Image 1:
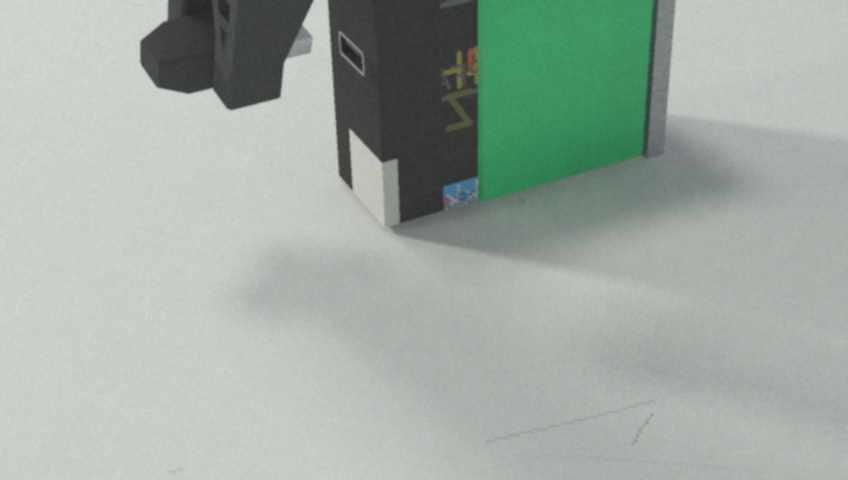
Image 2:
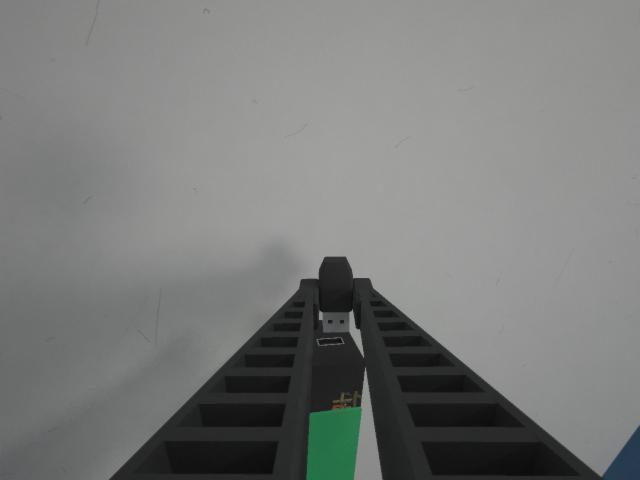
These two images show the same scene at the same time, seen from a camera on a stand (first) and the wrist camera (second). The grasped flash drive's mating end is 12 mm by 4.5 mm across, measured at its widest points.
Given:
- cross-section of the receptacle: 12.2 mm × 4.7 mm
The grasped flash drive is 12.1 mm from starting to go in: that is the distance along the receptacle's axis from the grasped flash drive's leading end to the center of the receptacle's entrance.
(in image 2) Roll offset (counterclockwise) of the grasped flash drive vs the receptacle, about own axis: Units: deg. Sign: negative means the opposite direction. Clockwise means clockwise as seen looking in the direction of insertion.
-13

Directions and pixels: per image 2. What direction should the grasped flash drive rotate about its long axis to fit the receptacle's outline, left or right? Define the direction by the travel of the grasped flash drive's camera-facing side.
right
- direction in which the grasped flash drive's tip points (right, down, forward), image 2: [0.02, 0.95, 0.31]
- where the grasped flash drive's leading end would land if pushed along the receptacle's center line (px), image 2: x=334, y=352
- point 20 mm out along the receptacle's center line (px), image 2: x=333, y=304
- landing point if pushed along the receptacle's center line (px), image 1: x=350, y=17

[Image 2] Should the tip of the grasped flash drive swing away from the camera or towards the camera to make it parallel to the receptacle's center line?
towards
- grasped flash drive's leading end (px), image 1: x=299, y=29
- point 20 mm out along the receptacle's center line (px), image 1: x=267, y=73
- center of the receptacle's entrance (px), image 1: x=351, y=53
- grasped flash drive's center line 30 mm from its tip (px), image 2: x=335, y=269
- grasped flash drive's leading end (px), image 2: x=336, y=329

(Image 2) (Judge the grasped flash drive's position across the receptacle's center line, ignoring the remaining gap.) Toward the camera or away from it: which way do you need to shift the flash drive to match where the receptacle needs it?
Away
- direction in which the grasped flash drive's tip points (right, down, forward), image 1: [0.85, -0.27, 0.46]

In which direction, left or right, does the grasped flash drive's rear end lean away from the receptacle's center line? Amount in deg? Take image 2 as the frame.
left, 4°

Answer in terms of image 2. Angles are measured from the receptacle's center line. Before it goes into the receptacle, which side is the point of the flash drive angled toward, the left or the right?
It's angled toward the right.

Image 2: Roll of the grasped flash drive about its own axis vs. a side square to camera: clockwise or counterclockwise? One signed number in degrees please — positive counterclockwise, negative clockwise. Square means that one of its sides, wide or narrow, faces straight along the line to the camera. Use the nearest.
1
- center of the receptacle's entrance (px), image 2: x=330, y=341
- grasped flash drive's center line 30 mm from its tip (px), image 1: x=171, y=58
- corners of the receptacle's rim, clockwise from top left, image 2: x=317, y=339, x=340, y=338, x=343, y=343, x=319, y=345
